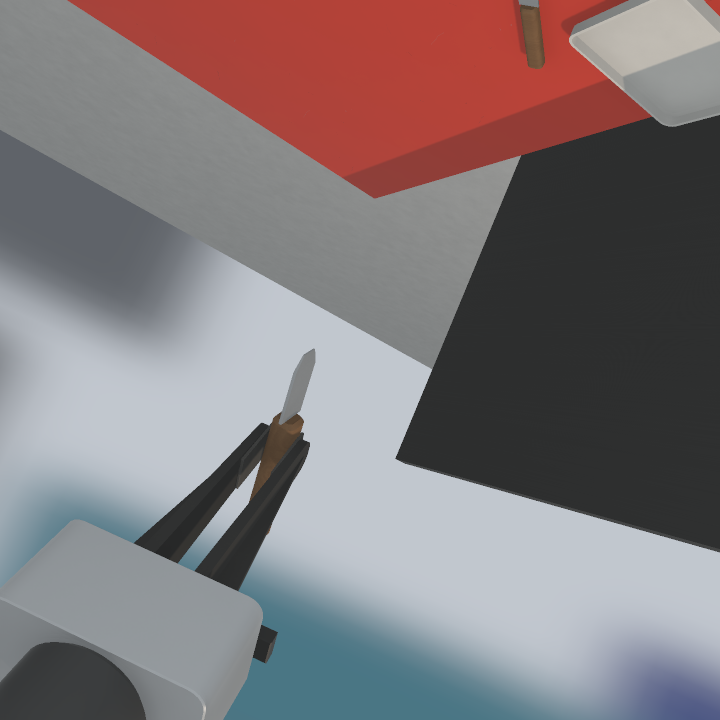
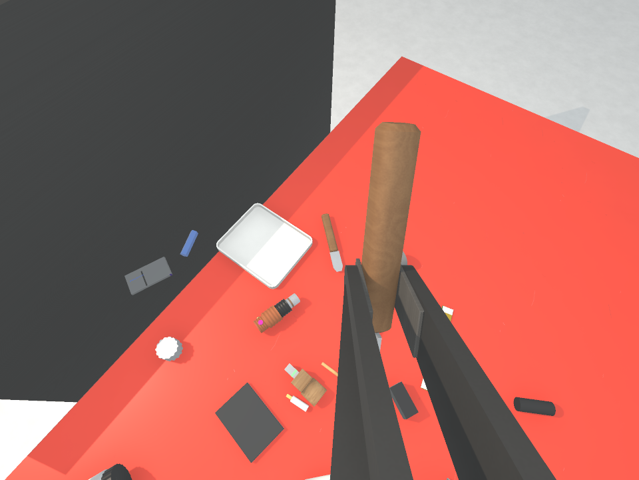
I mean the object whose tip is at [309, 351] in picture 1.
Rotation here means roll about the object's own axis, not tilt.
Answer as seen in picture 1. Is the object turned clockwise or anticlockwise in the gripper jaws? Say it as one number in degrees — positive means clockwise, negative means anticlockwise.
11
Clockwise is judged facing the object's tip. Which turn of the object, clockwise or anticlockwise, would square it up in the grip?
Anticlockwise
